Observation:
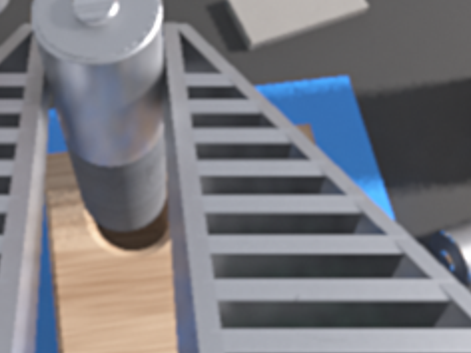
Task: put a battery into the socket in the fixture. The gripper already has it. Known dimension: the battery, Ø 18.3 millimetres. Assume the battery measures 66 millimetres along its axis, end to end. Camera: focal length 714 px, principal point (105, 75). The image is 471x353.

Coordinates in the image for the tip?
(123, 191)
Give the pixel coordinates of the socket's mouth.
(132, 210)
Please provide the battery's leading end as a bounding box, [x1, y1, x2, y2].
[81, 152, 166, 231]
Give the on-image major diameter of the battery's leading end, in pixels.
85 px
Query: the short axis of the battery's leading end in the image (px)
79 px
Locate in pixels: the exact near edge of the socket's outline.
(128, 249)
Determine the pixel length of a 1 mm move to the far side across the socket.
3.8
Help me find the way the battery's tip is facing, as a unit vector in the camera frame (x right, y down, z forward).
[0.08, 0.53, 0.85]
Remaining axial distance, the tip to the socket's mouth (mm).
27.1 mm
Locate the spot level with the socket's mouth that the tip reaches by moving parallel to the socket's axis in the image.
(121, 227)
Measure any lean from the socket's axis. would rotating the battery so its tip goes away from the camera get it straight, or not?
yes
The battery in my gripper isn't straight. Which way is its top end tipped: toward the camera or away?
Away from the camera.
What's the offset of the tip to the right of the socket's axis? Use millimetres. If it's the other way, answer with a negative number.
-2.4
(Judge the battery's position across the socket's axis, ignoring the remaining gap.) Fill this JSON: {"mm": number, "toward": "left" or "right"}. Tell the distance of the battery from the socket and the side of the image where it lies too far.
{"mm": 2.4, "toward": "left"}
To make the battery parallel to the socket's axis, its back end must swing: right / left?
right
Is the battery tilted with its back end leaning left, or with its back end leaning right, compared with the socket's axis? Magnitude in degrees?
left, 5 deg
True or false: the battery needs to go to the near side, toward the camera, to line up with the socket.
False
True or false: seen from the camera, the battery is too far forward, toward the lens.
True
